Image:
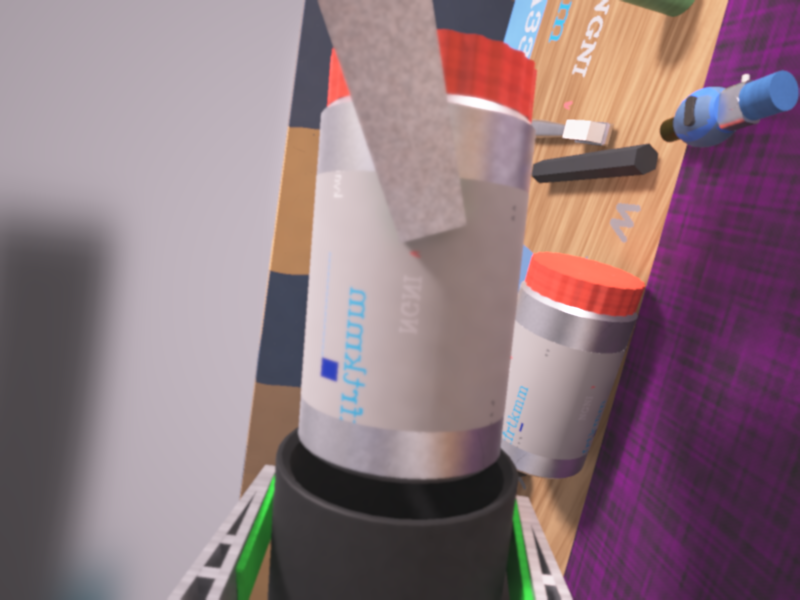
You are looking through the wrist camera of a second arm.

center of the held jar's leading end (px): (399, 442)
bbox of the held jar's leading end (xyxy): [306, 413, 491, 483]
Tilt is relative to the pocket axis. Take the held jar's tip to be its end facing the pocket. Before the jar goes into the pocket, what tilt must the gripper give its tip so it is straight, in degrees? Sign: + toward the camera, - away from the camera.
-4°
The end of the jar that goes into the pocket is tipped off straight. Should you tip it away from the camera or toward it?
away
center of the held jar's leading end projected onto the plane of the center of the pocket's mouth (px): (398, 452)
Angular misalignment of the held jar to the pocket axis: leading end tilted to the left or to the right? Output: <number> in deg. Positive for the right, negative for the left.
0
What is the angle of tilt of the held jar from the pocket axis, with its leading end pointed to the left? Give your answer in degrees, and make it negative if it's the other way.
0
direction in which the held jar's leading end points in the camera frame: [-0.09, 0.99, 0.10]
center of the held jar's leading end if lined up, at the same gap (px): (398, 444)
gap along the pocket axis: 2.8 mm
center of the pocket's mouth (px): (397, 454)
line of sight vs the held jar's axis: 69 deg
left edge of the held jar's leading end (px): (308, 433)
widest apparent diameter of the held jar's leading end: 186 px
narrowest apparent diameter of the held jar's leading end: 68 px
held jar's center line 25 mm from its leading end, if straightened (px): (408, 349)
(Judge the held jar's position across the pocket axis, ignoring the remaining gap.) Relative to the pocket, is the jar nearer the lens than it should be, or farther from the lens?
Farther
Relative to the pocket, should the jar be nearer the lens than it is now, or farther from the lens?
Nearer
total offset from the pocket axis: 1.3 mm
